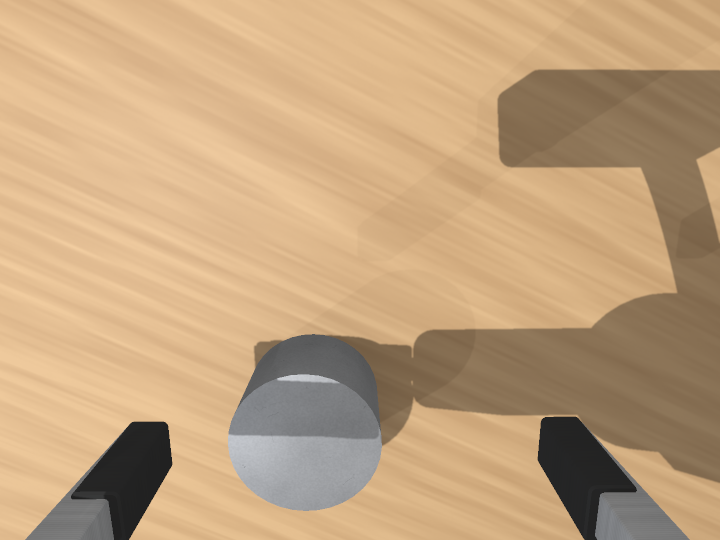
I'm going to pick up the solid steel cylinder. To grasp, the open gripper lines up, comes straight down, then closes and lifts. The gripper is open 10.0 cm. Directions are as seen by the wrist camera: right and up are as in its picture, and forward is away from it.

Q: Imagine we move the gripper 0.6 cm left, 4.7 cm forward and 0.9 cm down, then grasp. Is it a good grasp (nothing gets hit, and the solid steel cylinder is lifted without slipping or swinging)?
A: Yes

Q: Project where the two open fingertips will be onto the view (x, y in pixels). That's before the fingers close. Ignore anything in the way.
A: [205, 422] and [477, 418]

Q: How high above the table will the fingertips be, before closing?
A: 1.6 cm

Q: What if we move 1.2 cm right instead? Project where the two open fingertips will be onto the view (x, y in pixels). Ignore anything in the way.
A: [214, 444] and [581, 439]

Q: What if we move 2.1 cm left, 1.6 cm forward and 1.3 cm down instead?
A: [122, 467] and [452, 463]

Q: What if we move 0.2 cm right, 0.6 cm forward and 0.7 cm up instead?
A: [185, 412] and [536, 408]

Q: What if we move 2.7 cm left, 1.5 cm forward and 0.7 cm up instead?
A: [98, 405] and [430, 401]

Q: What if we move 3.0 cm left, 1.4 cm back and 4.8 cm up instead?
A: [27, 268] and [438, 265]
